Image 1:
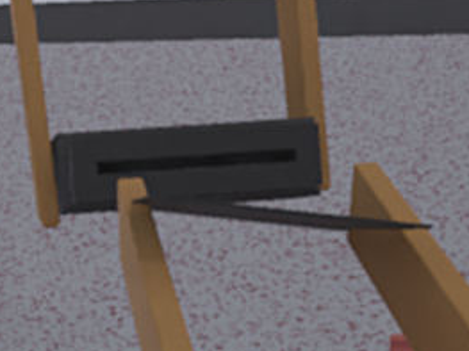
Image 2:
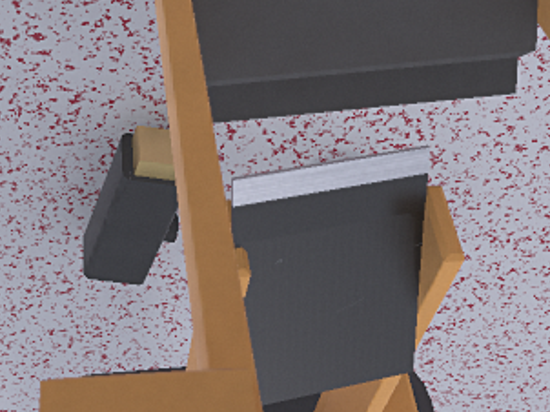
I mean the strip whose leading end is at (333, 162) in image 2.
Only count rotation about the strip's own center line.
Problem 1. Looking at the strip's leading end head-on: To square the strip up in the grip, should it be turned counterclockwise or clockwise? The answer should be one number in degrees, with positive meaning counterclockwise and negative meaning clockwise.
-10
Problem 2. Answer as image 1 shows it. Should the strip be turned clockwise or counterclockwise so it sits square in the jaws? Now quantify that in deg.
10 deg counterclockwise
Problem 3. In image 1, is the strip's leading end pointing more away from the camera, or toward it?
Away
